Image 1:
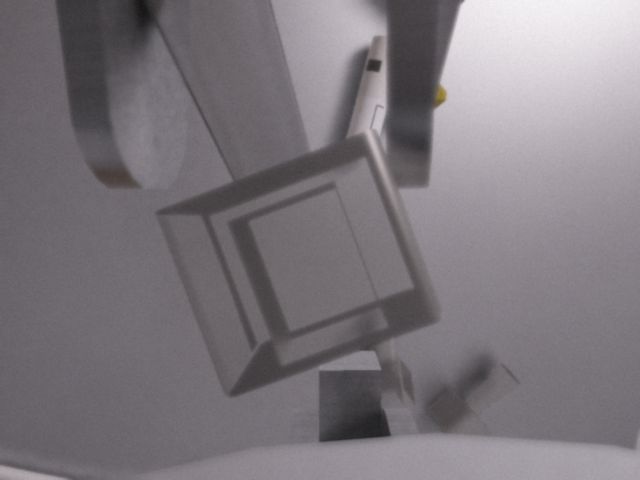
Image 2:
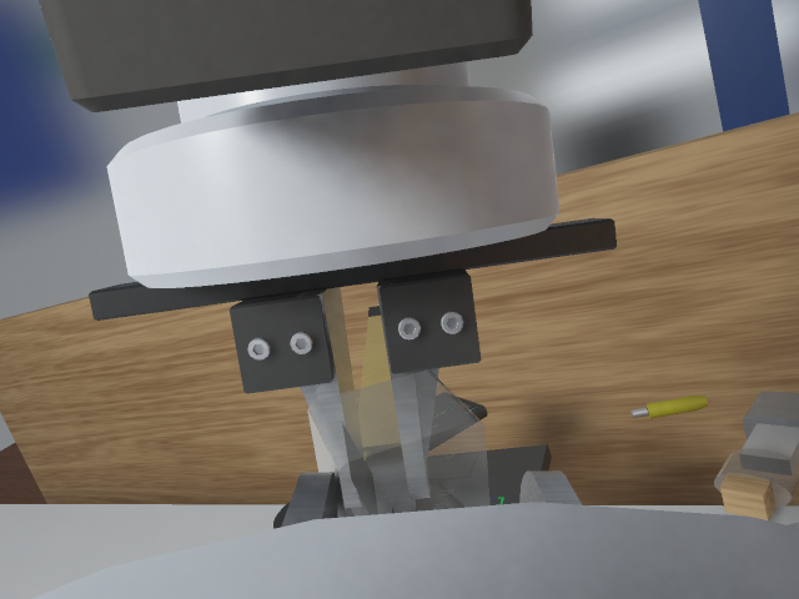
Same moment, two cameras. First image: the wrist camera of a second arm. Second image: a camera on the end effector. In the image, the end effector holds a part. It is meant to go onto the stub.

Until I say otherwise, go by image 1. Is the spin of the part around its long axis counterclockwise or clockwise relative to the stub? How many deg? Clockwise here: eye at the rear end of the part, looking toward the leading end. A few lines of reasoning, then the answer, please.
Across its leading end, its midline runs from (244, 366) to (427, 299)
Matched to the stub, that would run from (244, 367) to (427, 299)
So it's rolled about 2° clockwise
So: clockwise, 2°
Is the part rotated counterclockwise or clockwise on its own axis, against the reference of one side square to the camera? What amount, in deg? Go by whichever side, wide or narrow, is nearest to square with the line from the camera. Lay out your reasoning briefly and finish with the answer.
Across its leading end, its midline runs from (244, 366) to (427, 299)
Square to the camera, that would run from (243, 369) to (425, 298)
So it's rolled about 5° clockwise
So: clockwise, 5°
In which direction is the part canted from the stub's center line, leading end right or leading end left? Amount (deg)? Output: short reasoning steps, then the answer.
Leading end at (335, 333)
30 mm back along its center line: (236, 71)
If it were straight, that would be at (335, 48)
The difference has a component of 100.0 px left
At about 9.49 px/mm, that's 100.0 / 9.49 = 10.5 mm
Its rear end leans asin(10.5 / 30) = 20° that way, so its leading end points right
So: right, 20°
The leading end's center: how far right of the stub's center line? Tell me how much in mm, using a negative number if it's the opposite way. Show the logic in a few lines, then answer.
Leading end at (335, 333), stub at (348, 360)
Gap along the axis ≈ 13.4 mm
Pushed straight on, it lands at (335, 453)
Its miss has a component of 12.3 px left
Scale that way ≈ 7.06 px/mm
Offset = 12.3 / 7.06 = 1.7 mm
So: -1.7
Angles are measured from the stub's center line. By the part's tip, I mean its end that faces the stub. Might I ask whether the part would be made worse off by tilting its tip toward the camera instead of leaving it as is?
Yes
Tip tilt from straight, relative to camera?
2° toward the camera.
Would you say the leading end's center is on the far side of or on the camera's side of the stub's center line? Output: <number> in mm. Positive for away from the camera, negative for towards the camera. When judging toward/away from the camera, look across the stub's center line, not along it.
-32.2
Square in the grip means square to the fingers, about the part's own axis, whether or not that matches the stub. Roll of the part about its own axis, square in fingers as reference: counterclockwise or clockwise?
counterclockwise
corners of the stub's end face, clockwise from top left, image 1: (319, 351), (374, 351), (381, 370), (318, 370)
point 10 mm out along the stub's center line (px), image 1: (348, 303)
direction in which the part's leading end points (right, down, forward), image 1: [0.35, 0.94, 0.02]
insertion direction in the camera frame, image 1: [0.00, 1.00, 0.07]
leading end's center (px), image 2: (379, 441)
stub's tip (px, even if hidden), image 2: (389, 544)
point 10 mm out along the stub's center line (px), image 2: (389, 582)
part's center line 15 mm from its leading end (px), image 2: (413, 494)
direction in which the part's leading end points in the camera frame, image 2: [-0.37, -0.30, 0.88]
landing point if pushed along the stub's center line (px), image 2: (380, 401)
